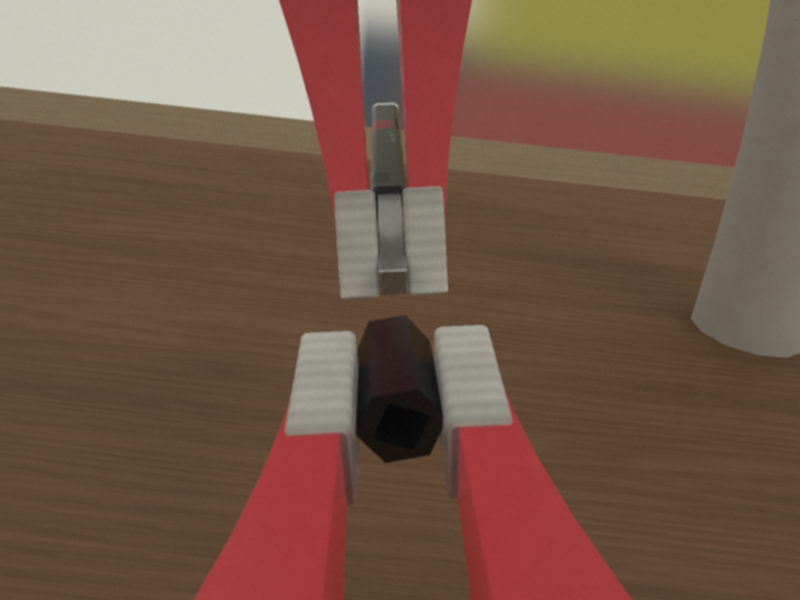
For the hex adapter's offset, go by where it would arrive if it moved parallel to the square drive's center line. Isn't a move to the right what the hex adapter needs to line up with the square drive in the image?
Yes

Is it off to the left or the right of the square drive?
left

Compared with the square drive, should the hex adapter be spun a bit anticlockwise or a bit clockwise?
anticlockwise

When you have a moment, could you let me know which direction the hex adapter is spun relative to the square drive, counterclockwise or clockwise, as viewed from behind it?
Clockwise

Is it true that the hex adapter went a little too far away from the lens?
No

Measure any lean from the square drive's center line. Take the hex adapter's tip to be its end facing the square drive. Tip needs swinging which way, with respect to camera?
Toward the camera.

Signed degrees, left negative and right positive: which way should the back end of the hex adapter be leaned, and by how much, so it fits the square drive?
-2°

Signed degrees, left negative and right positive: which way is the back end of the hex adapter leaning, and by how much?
+2°
